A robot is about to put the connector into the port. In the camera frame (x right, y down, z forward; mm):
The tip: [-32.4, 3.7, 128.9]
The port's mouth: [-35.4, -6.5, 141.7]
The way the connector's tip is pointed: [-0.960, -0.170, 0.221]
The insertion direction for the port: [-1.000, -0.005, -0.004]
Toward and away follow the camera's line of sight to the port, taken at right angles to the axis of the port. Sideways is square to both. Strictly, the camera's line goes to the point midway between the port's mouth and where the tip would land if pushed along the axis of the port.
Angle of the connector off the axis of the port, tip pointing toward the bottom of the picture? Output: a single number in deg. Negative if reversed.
-9.3
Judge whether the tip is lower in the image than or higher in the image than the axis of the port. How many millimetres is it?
10.1 mm lower
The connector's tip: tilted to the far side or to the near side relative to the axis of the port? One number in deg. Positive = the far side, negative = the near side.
13.3
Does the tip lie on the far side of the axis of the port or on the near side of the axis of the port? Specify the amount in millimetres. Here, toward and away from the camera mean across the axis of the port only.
12.9 mm to the near side
